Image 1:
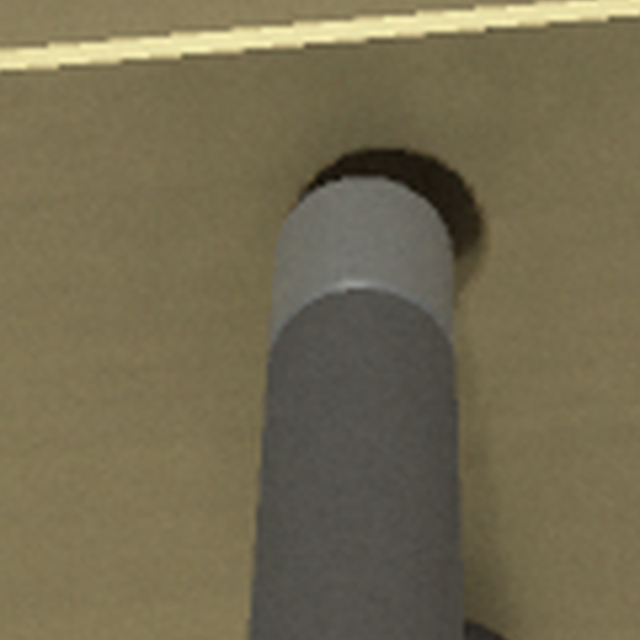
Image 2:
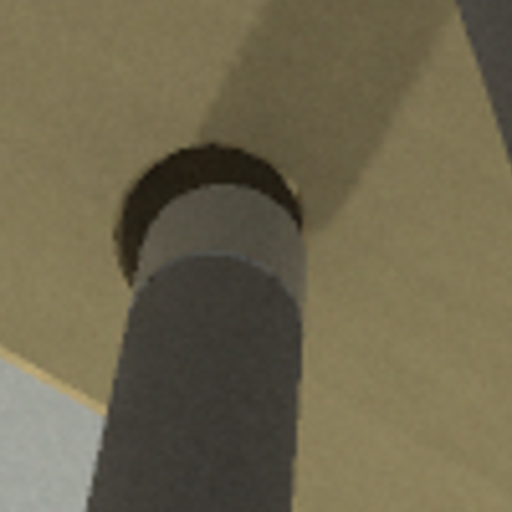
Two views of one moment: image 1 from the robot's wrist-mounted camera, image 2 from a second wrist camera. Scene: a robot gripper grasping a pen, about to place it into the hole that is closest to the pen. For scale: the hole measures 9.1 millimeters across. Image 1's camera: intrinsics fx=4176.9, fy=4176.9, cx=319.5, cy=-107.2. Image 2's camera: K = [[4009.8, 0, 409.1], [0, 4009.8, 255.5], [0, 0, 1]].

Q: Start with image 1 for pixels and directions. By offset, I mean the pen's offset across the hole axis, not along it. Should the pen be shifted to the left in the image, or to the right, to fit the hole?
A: It should be shifted to the right.
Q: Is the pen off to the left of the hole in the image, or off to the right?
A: It's off to the left.
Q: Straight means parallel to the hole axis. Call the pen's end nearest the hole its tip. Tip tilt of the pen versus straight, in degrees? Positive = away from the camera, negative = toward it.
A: +3°
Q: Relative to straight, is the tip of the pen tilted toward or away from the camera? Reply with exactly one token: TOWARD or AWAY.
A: AWAY
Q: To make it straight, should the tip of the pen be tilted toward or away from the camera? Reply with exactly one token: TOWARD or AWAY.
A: TOWARD
